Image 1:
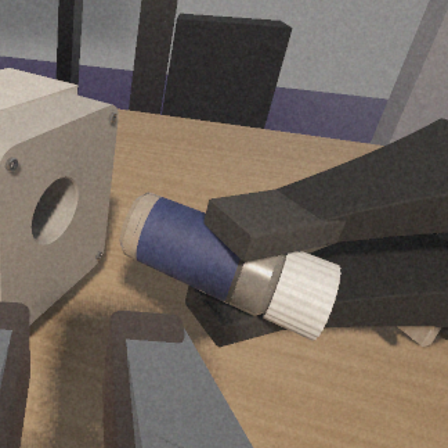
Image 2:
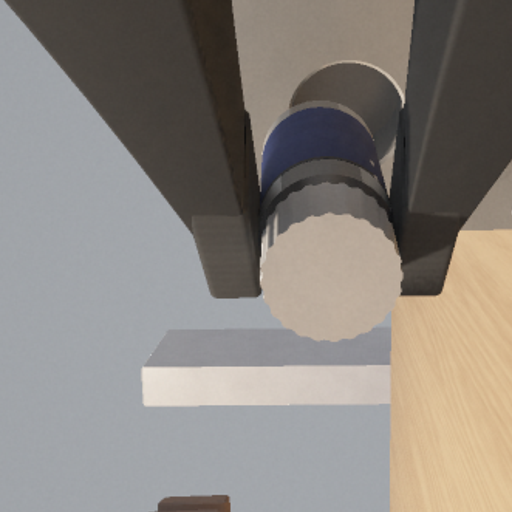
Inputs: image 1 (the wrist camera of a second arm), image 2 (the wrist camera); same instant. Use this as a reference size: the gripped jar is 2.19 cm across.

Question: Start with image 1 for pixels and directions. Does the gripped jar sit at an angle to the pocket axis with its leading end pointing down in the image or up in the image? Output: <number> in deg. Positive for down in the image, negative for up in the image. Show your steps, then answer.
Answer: Leading end at [132, 221]
50 mm back along its center line: [302, 292]
If it were straight, that would be at [301, 297]
The difference has a component of 5.3 px up in the image
At about 3.81 px/mm, that's 5.3 / 3.81 = 1.4 mm
Its rear end leans asin(1.4 / 50) = 2° that way, so its leading end points down in the image
Answer: 2
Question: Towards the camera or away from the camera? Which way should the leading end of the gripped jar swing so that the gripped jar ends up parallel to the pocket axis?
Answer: Away
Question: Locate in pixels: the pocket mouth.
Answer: [56, 211]
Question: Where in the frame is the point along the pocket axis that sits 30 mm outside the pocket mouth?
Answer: [127, 246]
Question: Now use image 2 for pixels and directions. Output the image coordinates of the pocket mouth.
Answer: [347, 119]
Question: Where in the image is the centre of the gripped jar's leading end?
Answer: [318, 153]
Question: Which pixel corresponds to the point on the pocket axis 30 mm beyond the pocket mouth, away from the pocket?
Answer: [351, 179]
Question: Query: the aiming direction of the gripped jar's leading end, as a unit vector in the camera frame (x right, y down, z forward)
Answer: [-0.02, -0.52, 0.86]
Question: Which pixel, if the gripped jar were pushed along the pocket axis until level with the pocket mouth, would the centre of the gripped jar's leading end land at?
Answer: [318, 99]
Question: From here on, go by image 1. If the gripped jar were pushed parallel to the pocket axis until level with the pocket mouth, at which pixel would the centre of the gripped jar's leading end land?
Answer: [65, 191]
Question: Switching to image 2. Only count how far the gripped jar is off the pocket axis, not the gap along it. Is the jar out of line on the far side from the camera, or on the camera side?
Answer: On the camera side, 5.0 mm.
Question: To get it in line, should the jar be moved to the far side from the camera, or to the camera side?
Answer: To the far side from the camera, 5.0 mm.
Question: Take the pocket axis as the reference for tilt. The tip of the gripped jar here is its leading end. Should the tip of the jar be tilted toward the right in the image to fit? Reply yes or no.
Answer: yes
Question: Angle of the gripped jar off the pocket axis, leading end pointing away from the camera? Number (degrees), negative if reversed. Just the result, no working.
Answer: 5
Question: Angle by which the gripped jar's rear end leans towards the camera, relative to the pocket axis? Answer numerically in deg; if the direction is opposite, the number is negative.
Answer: 5
